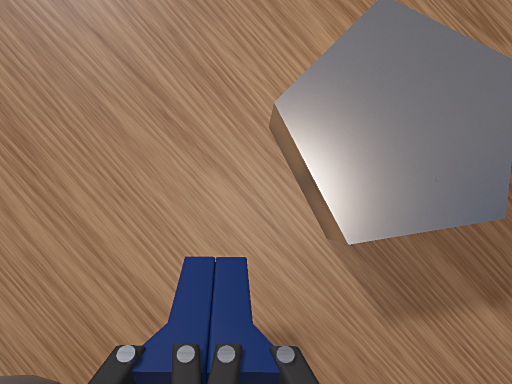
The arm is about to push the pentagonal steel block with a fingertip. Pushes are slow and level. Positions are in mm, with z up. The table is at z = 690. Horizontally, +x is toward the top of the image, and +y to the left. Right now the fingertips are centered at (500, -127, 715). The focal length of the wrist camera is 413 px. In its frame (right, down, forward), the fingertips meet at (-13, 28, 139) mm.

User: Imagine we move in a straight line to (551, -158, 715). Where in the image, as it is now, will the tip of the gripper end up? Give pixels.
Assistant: (307, 125)

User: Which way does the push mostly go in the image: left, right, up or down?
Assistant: up

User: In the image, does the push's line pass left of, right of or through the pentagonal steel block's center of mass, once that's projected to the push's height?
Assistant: Left of it

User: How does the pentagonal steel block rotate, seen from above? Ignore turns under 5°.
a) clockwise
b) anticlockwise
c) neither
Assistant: a

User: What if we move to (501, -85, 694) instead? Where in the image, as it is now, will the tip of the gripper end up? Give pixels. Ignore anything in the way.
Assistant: (112, 265)
